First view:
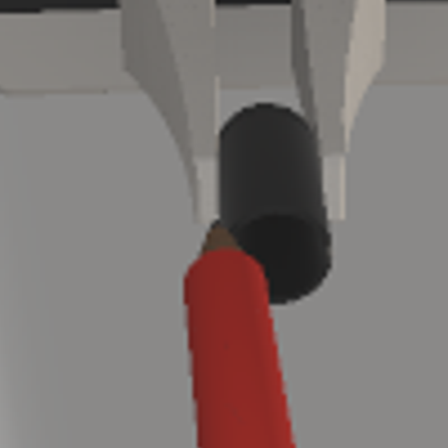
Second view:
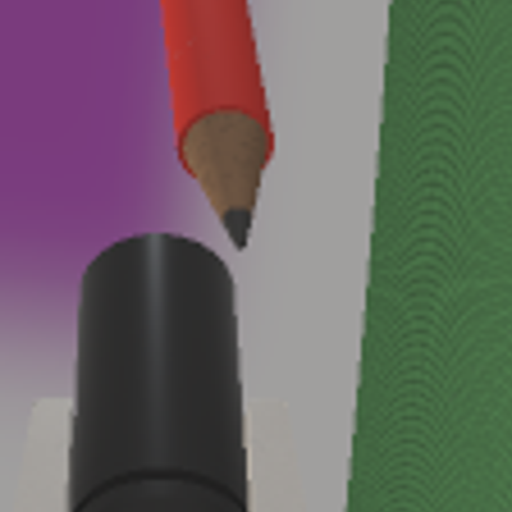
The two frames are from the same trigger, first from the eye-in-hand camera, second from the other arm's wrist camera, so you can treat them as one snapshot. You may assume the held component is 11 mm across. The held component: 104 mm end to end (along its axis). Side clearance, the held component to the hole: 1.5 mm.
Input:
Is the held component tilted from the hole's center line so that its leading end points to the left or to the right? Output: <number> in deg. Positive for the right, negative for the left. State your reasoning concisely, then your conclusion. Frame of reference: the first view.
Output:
Leading end at (215,222)
50 mm back along its center line: (242,417)
If it were straight, that would be at (223,417)
The difference has a component of 18.5 px to the right
At about 8.53 px/mm, that's 18.5 / 8.53 = 2.2 mm
Its rear end leans asin(2.2 / 50) = 3° that way, so its leading end points to the left
So: -3
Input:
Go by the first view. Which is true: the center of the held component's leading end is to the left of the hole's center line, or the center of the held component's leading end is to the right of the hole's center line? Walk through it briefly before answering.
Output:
Leading end at (215,222), hole at (276,256)
Gap along the axis ≈ 0.2 mm
Pushed straight in, it lands at (215,221)
Its miss has a component of 58.3 px to the left
Scale that way ≈ 6.96 px/mm
Offset = 58.3 / 6.96 = 8.4 mm
So: Left
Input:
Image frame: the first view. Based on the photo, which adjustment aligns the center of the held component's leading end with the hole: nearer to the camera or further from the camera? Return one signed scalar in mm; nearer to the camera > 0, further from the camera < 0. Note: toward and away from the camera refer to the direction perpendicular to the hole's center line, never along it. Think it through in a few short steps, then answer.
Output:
The first view: leading end at (215,222), hole at (276,256)
The second view: leading end at (240,246), hole at (157,292)
Let g be the gap along the axis, d the offset away from the first view's camera, and s the offset to the right in the first view
s ≈ -8.4 mm
In the first view it looks -5.8 mm out along the axis: 0.48 g + 0.88 d + 0.03 s = -5.8
In the second view it looks 4.7 mm out along the axis: 0.63 g - 0.77 d + 0.04 s = 4.7
Solving: g = 0.2 mm, d = -6.4 mm
So: -6.4
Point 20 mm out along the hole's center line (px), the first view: (284,327)
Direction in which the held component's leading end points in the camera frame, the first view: [-0.09, -0.53, 0.84]
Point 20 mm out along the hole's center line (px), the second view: (155,181)
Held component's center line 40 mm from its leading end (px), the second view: (210,46)
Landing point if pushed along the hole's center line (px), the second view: (241,247)
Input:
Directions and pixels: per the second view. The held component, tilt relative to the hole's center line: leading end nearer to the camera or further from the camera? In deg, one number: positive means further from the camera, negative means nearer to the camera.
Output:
0
